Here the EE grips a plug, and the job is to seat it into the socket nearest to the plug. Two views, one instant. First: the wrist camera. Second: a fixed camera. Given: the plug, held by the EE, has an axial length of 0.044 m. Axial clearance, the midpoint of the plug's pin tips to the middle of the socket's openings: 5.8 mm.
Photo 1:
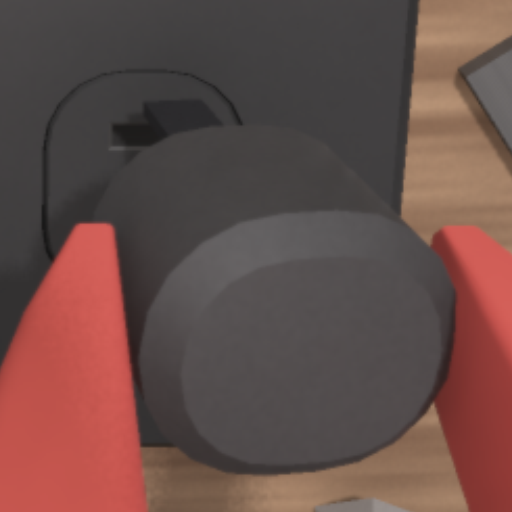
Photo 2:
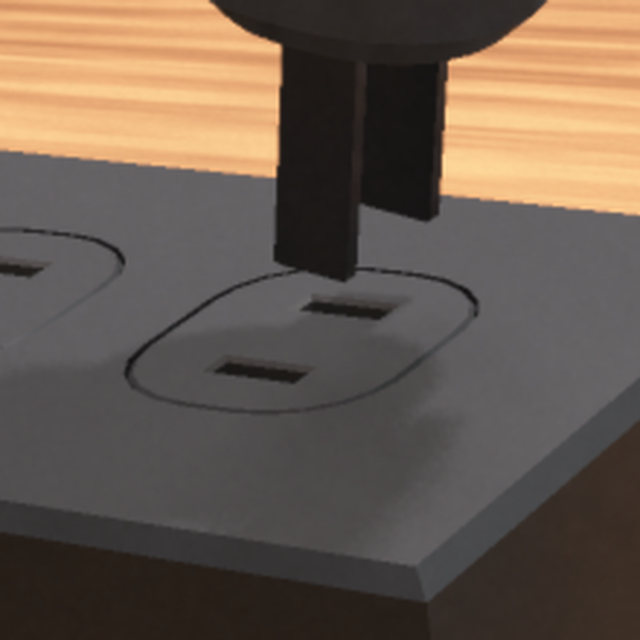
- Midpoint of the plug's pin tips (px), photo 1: (169, 161)
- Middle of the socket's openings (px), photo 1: (143, 189)
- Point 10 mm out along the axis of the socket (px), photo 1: (151, 225)
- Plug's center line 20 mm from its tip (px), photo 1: (223, 237)
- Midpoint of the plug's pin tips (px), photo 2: (357, 241)
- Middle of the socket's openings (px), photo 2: (302, 337)
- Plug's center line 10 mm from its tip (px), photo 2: (363, 119)
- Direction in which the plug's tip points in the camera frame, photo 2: [0.00, 0.85, 0.53]
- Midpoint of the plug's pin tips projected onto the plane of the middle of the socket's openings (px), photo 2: (364, 313)
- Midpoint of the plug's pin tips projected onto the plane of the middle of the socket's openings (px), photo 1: (163, 142)
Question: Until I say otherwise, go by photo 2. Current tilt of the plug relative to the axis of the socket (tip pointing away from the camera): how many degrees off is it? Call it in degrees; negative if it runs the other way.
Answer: 5
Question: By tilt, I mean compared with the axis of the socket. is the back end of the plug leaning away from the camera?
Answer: no
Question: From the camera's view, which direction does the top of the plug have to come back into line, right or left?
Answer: Left
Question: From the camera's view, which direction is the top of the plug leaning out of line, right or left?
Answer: Right
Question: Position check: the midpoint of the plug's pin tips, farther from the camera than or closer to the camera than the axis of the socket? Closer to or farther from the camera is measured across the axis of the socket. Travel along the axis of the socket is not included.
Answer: Farther
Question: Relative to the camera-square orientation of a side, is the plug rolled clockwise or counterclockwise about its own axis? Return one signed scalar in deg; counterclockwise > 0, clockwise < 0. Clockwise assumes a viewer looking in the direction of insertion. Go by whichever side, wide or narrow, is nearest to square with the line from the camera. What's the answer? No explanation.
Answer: -29
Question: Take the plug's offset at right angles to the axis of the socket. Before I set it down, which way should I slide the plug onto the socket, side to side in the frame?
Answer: Left
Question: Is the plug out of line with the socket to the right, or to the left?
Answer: right
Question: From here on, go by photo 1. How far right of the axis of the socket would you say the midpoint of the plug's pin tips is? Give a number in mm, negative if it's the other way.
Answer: 3.5
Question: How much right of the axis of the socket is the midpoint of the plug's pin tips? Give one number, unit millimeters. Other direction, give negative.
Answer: 3.5
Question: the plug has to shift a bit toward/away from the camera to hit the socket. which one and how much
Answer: away, 4.9 mm
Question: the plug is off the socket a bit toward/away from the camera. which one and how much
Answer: toward, 4.9 mm
